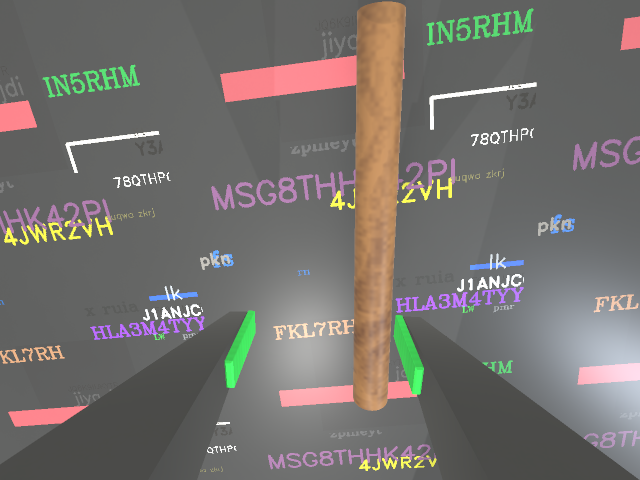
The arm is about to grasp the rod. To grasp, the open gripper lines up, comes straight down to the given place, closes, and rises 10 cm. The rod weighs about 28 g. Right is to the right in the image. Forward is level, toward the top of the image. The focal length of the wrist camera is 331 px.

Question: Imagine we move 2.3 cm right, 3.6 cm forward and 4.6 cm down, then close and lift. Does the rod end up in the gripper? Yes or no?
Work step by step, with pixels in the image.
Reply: Open fingertips: [323, 196] and [432, 198]
Their height above the table: 0.7 cm
Way in: clear.
The fingers overlap it by 1.1 cm from their tips.
Width at the pads: 1.7 cm
Once gripped, the pads press on it head-on.
Weight: about 28 g
Center of mass: [374, 237], 1.8 cm horizontally from the middle of where it's gripped
The pads can hold that.
Answer: Yes

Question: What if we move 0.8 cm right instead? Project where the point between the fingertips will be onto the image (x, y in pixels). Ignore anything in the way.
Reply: [348, 324]

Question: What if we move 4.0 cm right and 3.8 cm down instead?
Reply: [413, 280]

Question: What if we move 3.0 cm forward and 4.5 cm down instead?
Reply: [326, 211]

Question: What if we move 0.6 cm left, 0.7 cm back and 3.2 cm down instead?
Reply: [311, 298]
